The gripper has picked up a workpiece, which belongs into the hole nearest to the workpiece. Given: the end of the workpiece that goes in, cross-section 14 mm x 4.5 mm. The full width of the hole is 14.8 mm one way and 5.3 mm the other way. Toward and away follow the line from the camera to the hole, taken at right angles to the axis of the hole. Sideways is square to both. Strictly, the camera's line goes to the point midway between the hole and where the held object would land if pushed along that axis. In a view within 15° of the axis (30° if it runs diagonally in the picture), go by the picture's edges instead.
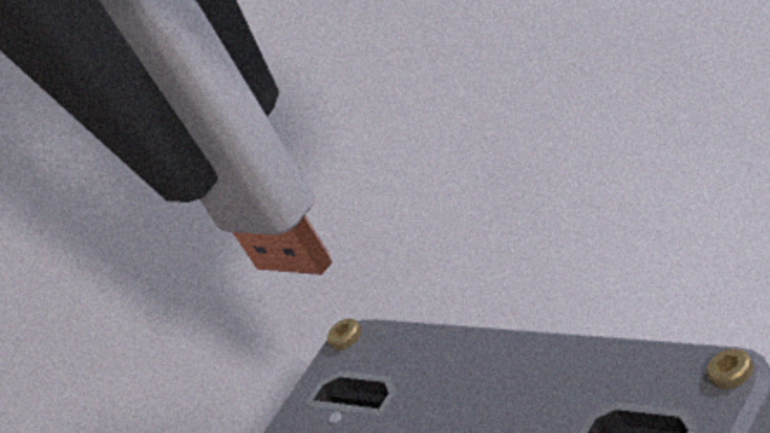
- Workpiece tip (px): [298, 263]
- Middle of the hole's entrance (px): [353, 392]
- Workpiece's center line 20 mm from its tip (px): [227, 152]
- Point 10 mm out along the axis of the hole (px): [320, 350]
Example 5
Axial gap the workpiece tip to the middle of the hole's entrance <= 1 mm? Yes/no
No
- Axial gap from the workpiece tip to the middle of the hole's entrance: 26 mm
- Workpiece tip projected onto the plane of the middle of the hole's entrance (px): [387, 381]
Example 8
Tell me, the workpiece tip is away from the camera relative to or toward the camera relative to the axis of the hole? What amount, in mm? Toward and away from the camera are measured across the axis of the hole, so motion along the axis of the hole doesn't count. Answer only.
3 mm toward
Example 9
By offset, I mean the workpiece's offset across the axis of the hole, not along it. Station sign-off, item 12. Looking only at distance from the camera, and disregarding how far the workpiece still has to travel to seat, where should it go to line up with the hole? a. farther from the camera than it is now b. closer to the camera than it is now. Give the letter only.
a
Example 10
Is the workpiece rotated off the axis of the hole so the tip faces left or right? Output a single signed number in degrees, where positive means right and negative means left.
-4
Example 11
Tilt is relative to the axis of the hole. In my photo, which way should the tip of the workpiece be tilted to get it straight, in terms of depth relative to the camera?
Away from the camera
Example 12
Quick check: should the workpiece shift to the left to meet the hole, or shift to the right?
It should shift to the left.
